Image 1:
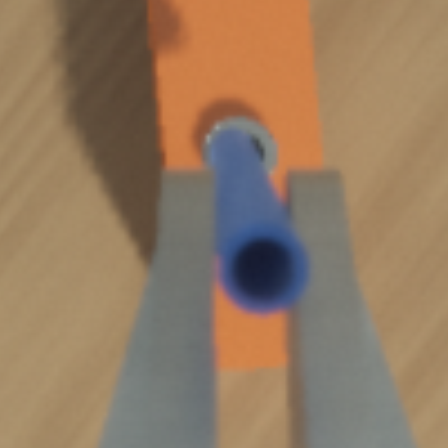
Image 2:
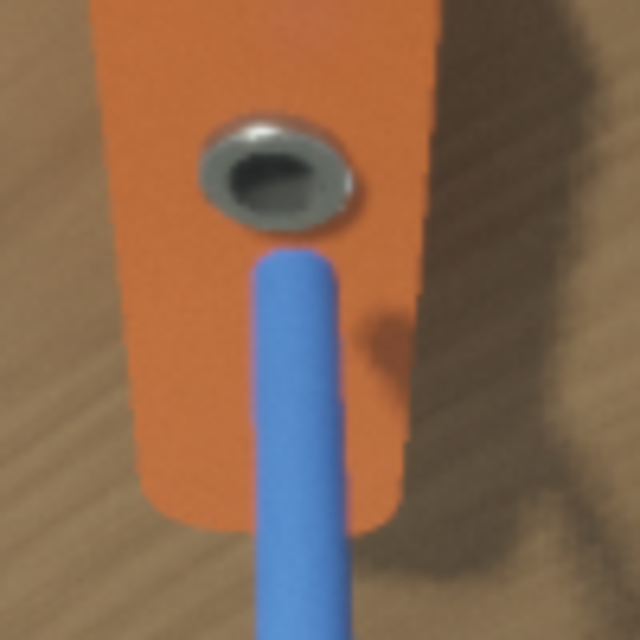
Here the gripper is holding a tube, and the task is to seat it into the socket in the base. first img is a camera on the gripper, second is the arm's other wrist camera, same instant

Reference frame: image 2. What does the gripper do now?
Tilt the tube's back end 4 degrees left and 6 degrees away from the camera, pivoting on its tip. Move the tube 2.2 mm left and 0.7 mm towards the camera. Then slide it straight in.
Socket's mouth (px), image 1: [240, 154]
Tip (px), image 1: [232, 149]
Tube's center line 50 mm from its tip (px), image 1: [239, 177]
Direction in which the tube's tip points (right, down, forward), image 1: [0.00, -0.12, 0.99]
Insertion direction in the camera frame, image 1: [-0.06, -0.02, 1.00]
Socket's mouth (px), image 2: [274, 184]
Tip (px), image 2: [294, 278]
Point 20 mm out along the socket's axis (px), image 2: [261, 358]
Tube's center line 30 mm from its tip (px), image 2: [303, 551]
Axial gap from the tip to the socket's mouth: 10.3 mm
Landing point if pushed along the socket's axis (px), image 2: [300, 192]
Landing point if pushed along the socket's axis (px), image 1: [227, 151]
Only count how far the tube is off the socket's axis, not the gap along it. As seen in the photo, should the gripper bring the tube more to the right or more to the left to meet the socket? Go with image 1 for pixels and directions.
It should bring it more to the right.
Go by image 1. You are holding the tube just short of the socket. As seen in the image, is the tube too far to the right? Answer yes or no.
No
